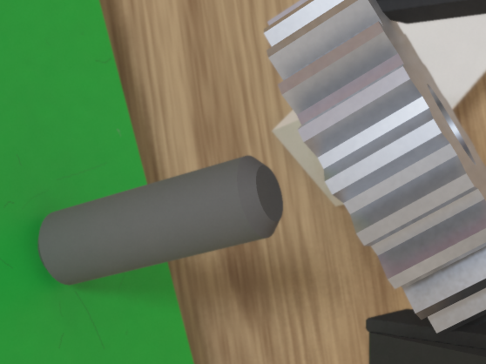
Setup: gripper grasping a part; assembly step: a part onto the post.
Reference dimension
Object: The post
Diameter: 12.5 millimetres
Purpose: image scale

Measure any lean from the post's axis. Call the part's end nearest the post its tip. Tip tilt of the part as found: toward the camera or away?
As found, the tip is tilted 7° toward the camera.
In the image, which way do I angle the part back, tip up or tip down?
Tip up
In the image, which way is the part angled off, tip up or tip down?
Tip down
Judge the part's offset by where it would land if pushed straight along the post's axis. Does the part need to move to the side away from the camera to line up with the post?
No
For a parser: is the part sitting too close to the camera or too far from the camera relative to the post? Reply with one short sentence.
It is too far from the camera.
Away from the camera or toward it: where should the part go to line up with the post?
Toward it
